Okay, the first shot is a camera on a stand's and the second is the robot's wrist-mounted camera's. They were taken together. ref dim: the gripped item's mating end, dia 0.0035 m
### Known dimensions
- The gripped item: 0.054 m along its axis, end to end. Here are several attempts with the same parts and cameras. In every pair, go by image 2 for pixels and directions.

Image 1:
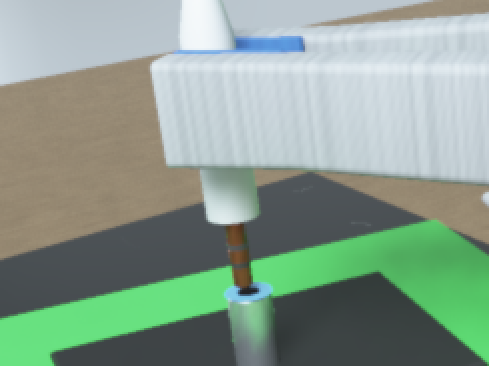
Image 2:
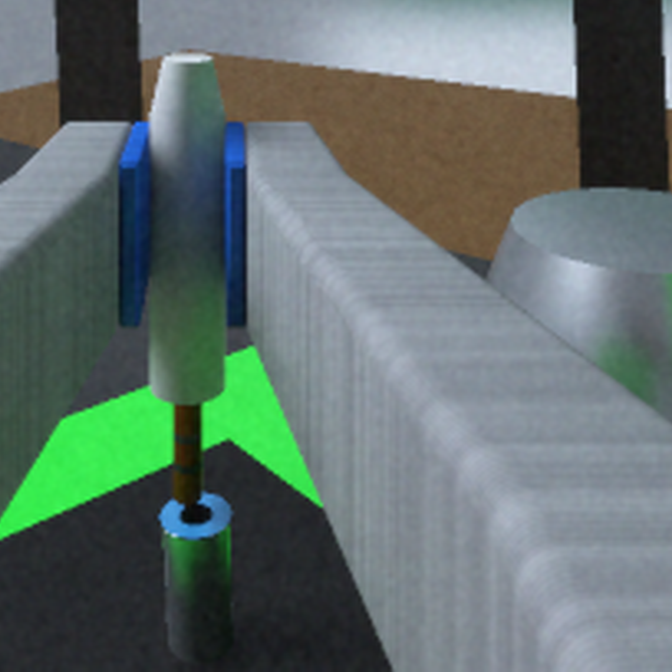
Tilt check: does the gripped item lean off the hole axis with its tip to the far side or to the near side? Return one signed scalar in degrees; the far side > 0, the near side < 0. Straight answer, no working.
0
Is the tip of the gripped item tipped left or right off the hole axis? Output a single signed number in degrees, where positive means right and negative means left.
-3

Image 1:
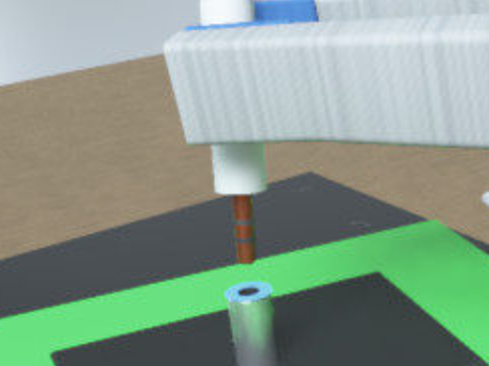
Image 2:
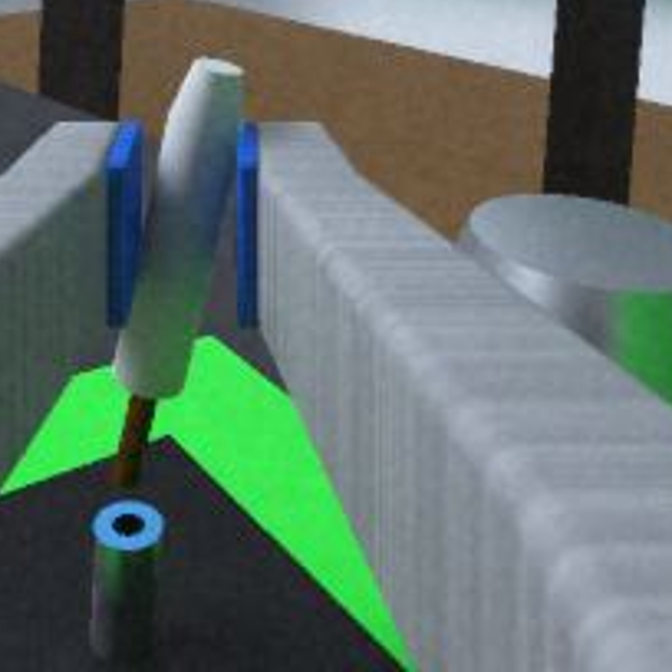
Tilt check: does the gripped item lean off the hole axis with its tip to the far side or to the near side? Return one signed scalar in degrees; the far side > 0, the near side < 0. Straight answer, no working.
+1
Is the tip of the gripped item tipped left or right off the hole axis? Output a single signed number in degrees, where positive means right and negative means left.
-9

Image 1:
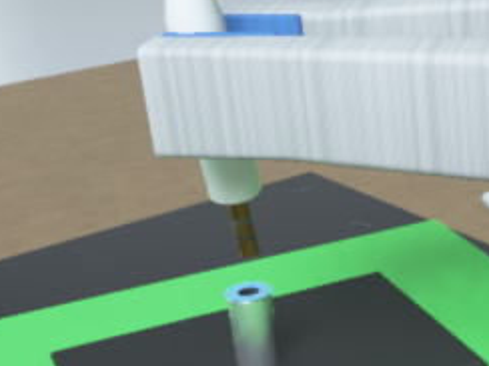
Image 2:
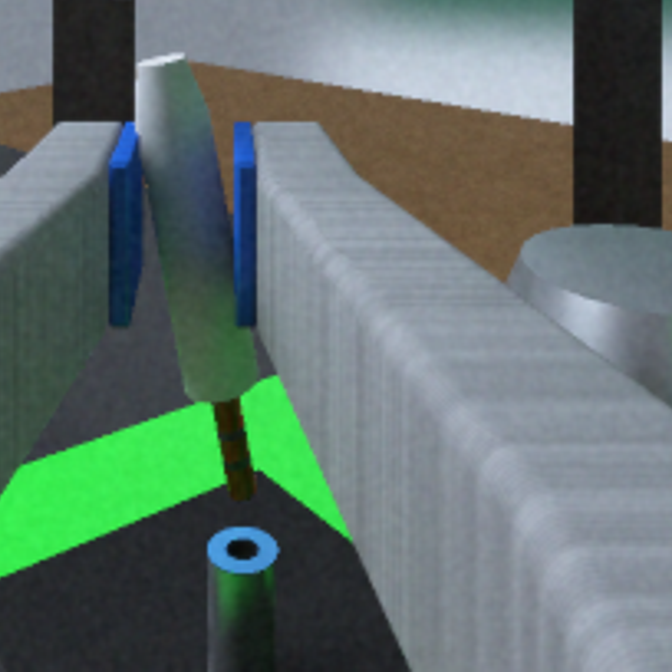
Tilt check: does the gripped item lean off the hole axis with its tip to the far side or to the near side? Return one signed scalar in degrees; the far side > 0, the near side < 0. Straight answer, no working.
0
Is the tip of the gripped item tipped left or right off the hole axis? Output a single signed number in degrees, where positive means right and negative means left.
+11

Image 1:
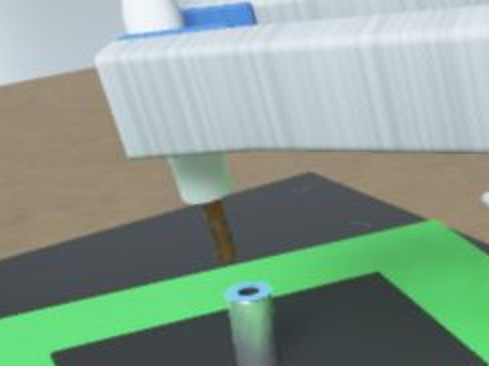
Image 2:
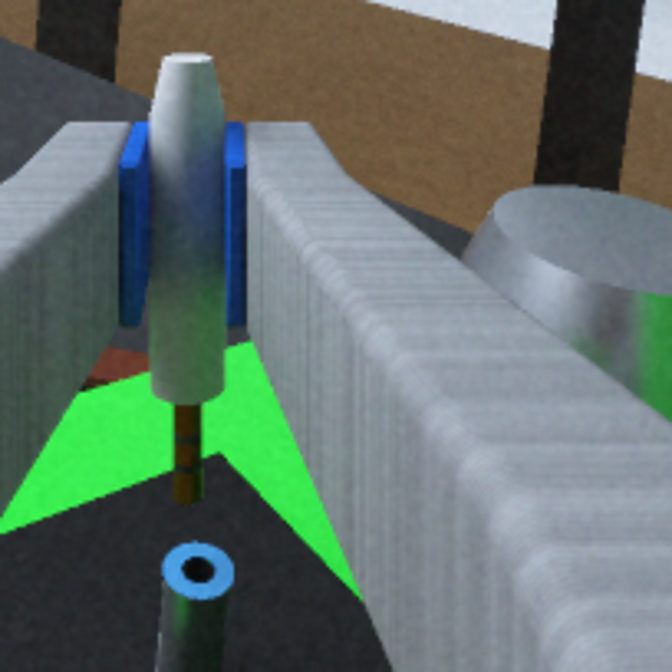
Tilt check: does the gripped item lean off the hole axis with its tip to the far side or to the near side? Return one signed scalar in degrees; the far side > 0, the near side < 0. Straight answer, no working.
-6
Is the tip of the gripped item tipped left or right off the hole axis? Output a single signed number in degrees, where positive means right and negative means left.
+6

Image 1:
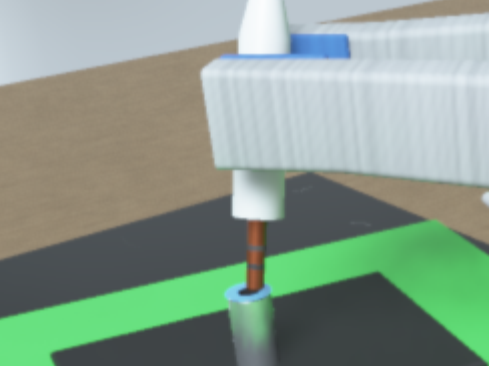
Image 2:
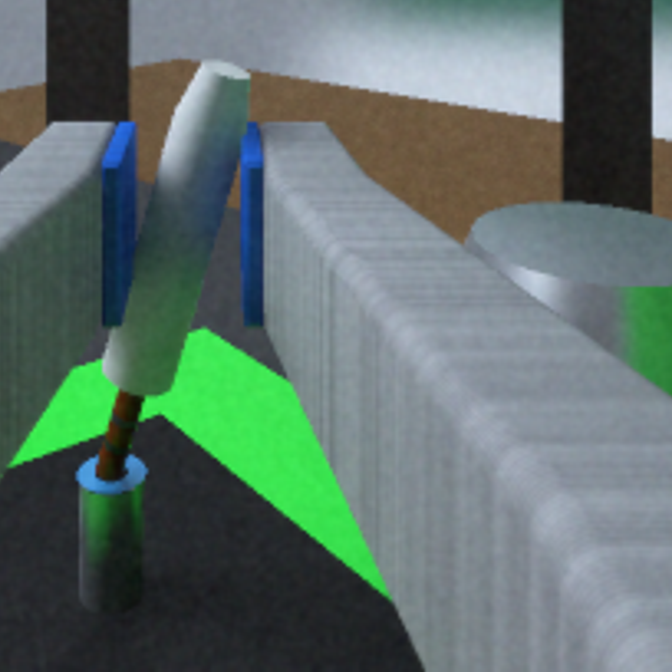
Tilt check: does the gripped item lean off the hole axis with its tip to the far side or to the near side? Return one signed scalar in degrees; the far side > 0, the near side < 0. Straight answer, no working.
+7
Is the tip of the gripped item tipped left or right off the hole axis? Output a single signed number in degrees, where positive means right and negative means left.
-15
